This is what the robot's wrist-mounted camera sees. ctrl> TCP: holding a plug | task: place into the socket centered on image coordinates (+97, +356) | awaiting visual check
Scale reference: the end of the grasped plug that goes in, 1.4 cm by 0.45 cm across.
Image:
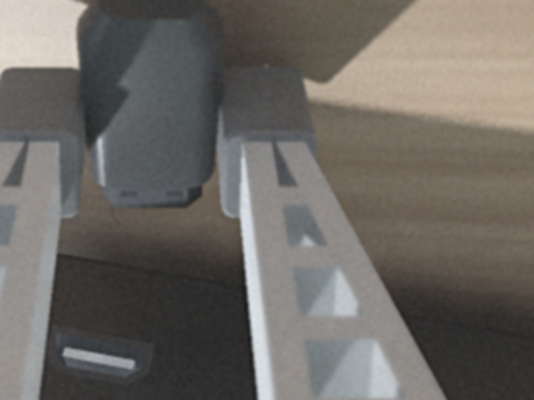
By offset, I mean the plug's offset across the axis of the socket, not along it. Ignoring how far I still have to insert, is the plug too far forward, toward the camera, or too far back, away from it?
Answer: It's too far back.

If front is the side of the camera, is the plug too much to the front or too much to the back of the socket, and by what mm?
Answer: Too much to the back, 8.0 mm.

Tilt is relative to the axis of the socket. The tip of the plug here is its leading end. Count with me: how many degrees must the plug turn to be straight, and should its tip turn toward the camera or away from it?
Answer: 2 degrees, toward the camera.

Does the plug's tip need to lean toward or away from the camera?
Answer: It needs to lean toward the camera.

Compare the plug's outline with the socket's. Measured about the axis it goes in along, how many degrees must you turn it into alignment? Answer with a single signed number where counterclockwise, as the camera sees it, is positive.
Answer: -13 degrees

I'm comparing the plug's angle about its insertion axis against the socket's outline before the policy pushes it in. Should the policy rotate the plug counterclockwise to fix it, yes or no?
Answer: No.

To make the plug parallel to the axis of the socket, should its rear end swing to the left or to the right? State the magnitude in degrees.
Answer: Left, 4 deg

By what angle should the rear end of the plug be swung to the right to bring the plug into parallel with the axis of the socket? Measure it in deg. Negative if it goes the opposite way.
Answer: -4
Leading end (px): (152, 194)
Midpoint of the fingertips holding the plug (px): (151, 106)
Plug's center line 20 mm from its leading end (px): (151, 120)
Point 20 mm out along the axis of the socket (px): (80, 302)
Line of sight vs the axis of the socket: 23 deg

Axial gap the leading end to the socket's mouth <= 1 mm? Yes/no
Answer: No
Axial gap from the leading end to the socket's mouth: 30.5 mm
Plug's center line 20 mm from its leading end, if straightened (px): (137, 118)
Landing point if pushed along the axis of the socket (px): (169, 287)
